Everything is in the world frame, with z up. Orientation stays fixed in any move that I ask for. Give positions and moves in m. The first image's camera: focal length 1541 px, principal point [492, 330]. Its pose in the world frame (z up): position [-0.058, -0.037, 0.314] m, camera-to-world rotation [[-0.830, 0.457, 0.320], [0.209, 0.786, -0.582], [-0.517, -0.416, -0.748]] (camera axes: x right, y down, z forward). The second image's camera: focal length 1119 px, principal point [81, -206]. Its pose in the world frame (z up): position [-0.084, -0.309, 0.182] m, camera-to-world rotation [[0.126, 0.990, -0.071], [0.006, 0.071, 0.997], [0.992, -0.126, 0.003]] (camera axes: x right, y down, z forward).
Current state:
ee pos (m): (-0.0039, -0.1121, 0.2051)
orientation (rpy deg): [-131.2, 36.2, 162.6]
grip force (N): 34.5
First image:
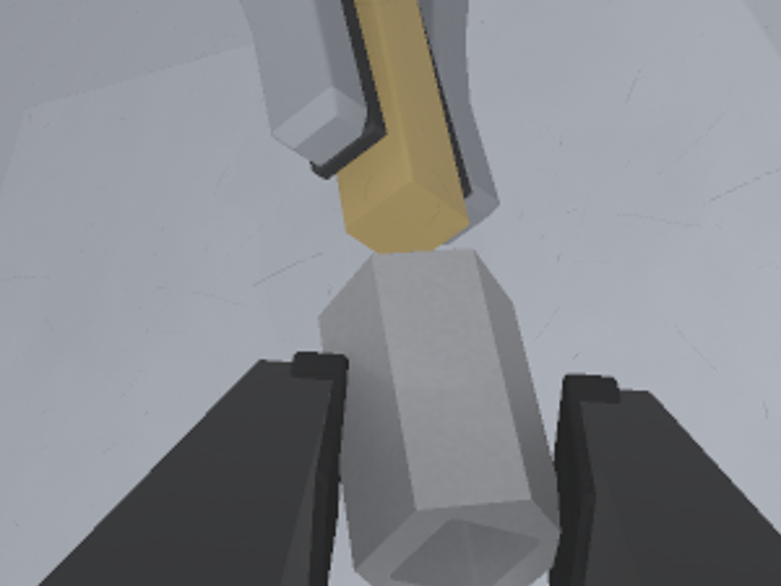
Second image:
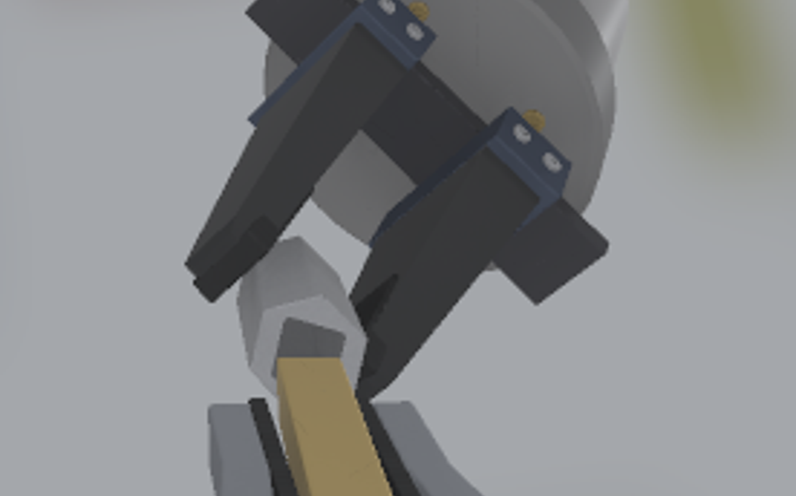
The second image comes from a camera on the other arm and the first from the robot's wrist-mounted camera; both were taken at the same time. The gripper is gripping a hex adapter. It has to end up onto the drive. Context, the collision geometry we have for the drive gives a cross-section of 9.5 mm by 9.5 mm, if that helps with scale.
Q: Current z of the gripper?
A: 0.2051 m
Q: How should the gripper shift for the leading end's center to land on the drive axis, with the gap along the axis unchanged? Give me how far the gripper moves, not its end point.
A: (-0.0001, 0.0001, -0.0013)
